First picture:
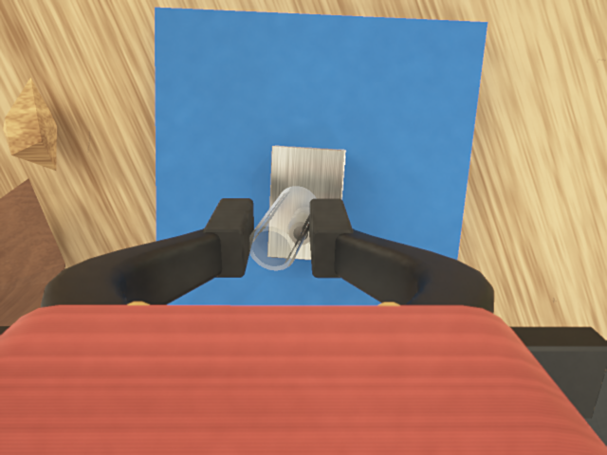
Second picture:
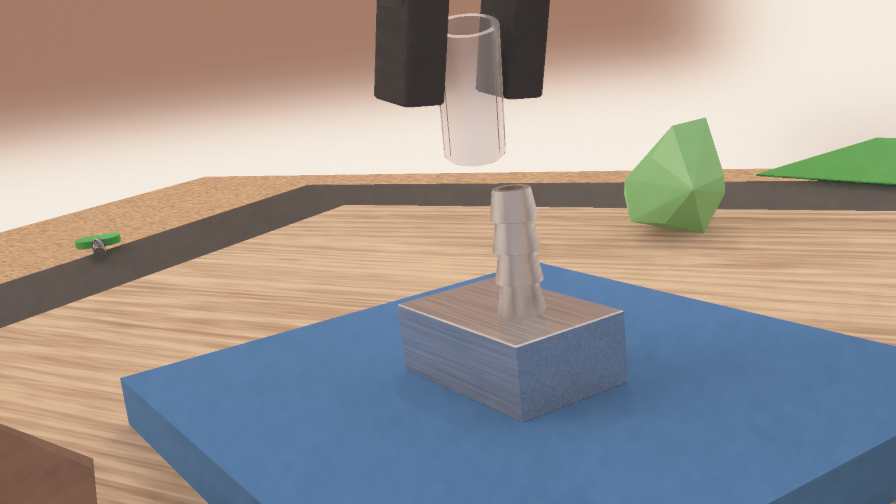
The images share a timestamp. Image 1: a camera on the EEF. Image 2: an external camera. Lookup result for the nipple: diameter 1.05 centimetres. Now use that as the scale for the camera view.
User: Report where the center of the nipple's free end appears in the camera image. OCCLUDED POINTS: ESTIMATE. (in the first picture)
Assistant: [300, 233]
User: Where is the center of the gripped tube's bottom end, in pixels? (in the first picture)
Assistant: [298, 205]
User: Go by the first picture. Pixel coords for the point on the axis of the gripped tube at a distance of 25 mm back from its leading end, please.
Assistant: [275, 242]
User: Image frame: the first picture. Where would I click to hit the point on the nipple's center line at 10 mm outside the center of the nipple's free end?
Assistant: [298, 239]
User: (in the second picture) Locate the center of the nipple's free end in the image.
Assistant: [511, 187]
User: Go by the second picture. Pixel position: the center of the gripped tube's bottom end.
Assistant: [475, 152]
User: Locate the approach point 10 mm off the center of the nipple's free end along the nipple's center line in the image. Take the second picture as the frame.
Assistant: [507, 141]
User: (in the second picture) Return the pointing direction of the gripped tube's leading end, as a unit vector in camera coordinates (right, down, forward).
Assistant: [0.08, 0.83, 0.55]
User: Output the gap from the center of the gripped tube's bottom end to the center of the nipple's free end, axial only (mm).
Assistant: 7.2 mm
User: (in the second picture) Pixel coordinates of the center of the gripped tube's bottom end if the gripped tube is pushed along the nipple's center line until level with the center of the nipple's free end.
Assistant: [478, 184]
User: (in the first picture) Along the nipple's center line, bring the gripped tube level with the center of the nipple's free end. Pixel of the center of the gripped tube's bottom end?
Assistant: [299, 202]
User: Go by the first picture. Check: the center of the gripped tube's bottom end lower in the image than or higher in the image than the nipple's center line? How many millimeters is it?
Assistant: higher, 10.8 mm
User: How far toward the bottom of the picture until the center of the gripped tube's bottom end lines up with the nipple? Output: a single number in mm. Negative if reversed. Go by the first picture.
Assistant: 10.8
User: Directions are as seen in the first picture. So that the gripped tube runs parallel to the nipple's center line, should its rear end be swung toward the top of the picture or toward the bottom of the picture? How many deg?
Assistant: up, 16°
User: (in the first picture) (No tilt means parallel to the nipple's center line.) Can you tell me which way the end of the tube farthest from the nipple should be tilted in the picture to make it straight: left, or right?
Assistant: Right
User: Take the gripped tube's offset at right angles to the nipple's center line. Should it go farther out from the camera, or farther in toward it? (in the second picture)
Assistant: Farther in toward the camera, 8.3 mm.
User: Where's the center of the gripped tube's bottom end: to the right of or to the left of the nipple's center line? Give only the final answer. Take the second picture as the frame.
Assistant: left
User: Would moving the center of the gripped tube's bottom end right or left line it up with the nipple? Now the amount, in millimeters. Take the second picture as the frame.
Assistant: right, 7.0 mm
